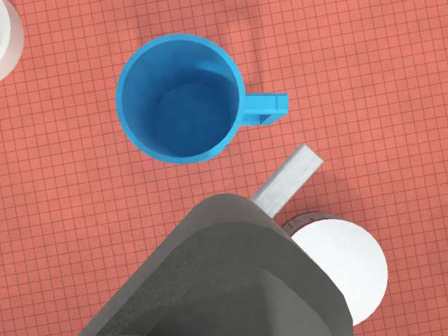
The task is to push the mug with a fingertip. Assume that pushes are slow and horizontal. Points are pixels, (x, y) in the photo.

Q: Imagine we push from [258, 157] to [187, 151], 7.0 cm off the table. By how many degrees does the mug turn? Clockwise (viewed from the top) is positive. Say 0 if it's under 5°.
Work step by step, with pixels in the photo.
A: In the photo, it goes mostly left.
The center of mass is at [197, 114]. Projected to the push's height, it's at [194, 106].
The push's line passes below the center of mass.
Pushing left, below the center of mass, turns it clockwise.
Answer: 26
